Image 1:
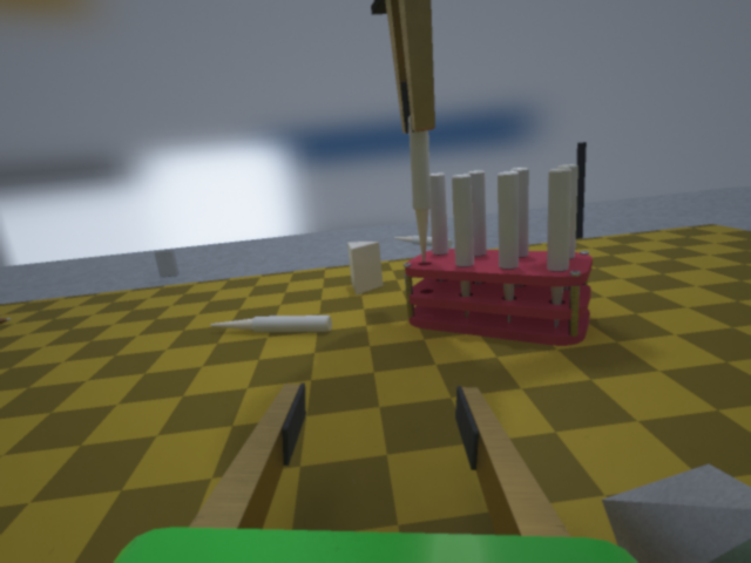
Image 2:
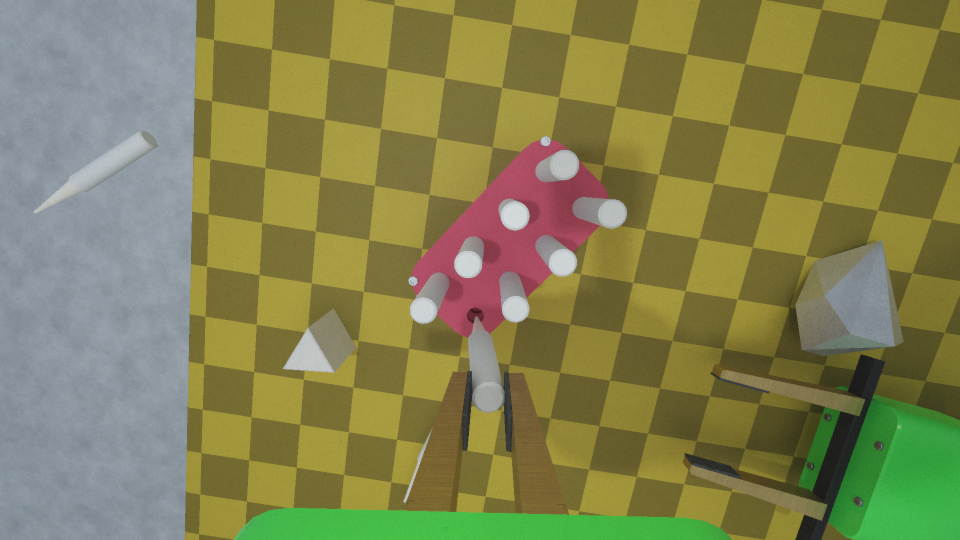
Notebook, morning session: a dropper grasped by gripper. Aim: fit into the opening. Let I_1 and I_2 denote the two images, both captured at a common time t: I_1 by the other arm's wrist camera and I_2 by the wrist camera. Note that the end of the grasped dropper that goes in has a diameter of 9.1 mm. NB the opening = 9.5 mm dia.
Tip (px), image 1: (424,261)
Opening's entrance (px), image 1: (425,263)
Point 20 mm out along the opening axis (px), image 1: (423,234)
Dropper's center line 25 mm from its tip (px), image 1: (422,225)
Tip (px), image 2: (476,317)
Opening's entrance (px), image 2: (475,315)
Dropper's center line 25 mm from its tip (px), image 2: (478,332)
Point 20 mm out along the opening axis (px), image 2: (473,327)
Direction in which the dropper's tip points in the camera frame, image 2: [-0.06, -0.20, 0.98]
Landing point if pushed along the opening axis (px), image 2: (476,317)
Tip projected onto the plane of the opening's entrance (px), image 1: (424,264)
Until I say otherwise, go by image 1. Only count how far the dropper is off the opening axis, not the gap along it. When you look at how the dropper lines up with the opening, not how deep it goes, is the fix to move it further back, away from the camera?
Yes
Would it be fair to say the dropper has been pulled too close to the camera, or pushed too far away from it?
pulled
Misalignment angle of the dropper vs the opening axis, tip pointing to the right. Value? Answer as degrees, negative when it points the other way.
-1
